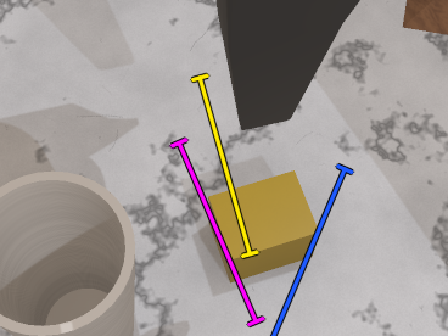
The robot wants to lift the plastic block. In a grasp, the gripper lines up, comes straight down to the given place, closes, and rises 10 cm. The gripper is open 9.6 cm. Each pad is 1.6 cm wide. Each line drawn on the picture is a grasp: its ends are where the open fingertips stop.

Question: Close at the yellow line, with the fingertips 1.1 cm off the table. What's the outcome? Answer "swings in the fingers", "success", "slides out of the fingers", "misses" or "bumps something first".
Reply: bumps something first
